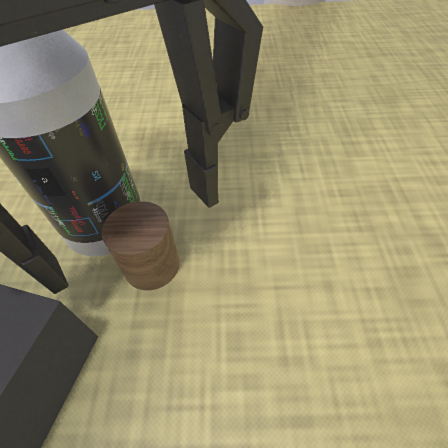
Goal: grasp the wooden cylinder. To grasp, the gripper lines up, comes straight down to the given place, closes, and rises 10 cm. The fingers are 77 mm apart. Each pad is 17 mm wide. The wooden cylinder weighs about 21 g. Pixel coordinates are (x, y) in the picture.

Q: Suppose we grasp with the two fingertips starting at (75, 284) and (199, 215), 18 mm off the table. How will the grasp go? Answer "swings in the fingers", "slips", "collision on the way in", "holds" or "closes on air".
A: holds
